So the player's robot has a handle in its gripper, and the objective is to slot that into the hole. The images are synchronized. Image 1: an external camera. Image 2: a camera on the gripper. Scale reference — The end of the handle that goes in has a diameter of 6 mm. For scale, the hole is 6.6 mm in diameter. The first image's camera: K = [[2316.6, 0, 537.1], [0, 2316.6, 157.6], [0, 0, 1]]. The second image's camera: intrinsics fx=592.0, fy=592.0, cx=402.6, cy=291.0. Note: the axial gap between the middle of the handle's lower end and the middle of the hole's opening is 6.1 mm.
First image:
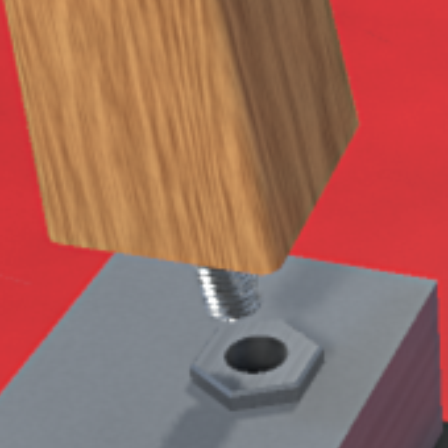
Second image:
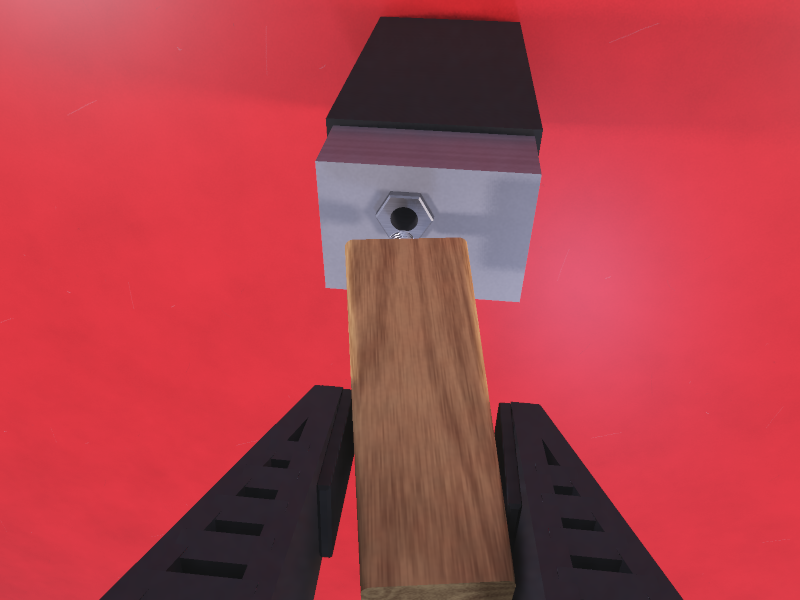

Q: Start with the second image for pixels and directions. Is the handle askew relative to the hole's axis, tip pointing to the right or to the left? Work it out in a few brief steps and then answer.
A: Tip at (401, 240)
50 mm back along its center line: (416, 412)
If it were straight, that would be at (369, 407)
The difference has a component of 47.8 px to the right
At about 6.13 px/mm, that's 47.8 / 6.13 = 7.8 mm
Its tail end leans asin(7.8 / 50) = 9° that way, so its tip points to the left
Answer: Left
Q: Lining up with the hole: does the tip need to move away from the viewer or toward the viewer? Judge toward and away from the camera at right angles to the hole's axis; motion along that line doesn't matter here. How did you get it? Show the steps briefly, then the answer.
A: The second image: tip at (401, 240), hole at (404, 219)
The first image: tip at (234, 303), hole at (256, 354)
Let g be the gap along the axis, d the offset away from the second image's camera, and s the offset to the right in the second image
s ≈ 0.3 mm
In the second image it looks 4.8 mm out along the axis: 0.52 g + 0.85 d = 4.8
In the first image it looks 5.4 mm out along the axis: 0.81 g + 0.33 d - 0.49 s = 5.4
Solving: g = 6.1 mm, d = 1.9 mm
Answer: Toward
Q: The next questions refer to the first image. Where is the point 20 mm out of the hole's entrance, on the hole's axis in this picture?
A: (242, 191)
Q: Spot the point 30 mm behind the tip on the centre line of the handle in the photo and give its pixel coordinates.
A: (184, 71)
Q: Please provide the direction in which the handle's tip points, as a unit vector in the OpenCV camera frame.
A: [0.07, 0.76, 0.64]
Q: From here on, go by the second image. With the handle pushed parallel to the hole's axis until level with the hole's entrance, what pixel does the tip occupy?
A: (403, 226)
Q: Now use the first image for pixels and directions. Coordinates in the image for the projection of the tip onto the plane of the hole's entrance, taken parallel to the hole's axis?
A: (238, 351)
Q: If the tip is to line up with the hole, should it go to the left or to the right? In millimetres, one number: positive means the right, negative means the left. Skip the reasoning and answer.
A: 1.8
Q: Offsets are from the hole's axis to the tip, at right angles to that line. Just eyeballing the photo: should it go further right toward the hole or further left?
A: It should go further right.
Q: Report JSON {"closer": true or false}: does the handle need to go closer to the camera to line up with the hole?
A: {"closer": true}
